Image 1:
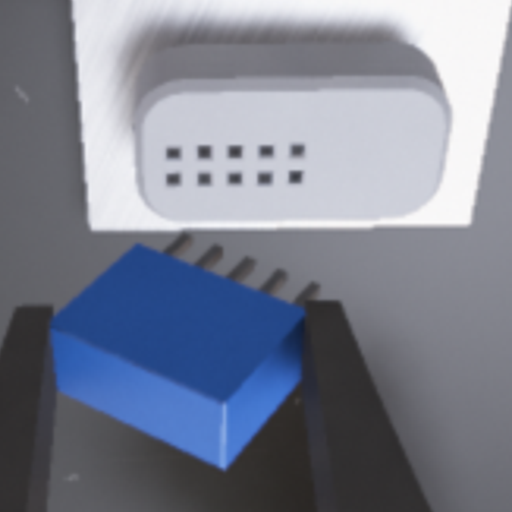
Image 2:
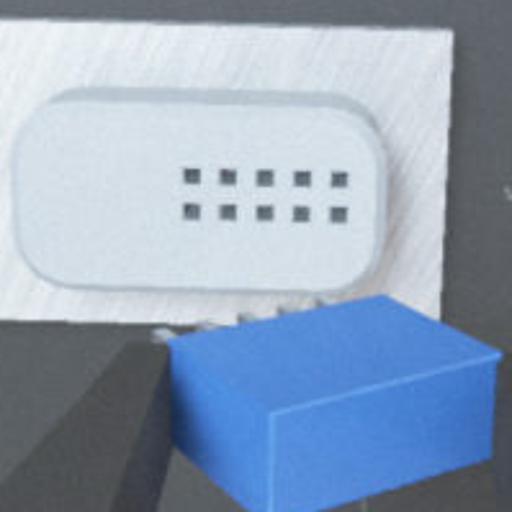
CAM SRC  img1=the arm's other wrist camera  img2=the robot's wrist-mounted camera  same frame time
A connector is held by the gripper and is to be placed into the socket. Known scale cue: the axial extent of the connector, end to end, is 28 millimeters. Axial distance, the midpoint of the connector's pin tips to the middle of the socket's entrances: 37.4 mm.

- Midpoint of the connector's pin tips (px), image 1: (249, 276)

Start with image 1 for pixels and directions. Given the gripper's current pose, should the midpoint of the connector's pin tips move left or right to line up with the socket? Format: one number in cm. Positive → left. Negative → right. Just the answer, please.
+0.08

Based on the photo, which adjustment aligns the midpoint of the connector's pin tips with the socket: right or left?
Left
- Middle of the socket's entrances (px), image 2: (265, 196)
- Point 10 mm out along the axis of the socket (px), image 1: (237, 200)
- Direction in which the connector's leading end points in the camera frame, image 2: [-0.55, -0.22, 0.80]
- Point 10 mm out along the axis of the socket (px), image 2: (260, 217)

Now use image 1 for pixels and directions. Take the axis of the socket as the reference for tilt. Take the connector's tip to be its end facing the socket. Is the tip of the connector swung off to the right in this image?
Yes.

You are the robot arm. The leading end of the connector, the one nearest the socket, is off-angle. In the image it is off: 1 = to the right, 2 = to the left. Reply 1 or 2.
1
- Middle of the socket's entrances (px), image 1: (235, 165)
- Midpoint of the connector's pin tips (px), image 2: (242, 339)
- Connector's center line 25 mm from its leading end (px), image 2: (373, 424)

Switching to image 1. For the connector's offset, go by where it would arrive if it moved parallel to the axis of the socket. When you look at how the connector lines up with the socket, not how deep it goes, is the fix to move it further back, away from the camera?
Yes

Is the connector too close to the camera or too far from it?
Too close
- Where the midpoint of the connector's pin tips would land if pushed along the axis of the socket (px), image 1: (236, 134)
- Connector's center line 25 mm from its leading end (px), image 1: (147, 382)
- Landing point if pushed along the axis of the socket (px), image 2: (263, 237)
